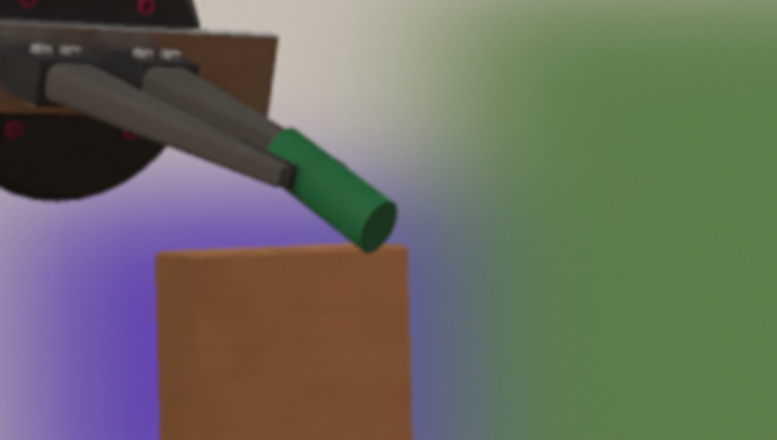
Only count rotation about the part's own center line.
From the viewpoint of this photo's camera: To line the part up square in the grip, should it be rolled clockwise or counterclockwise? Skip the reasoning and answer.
counterclockwise
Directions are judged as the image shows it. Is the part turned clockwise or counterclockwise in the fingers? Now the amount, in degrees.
clockwise, 15 degrees
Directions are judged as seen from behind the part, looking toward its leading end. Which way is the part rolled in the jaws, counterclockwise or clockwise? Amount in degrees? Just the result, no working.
counterclockwise, 15 degrees
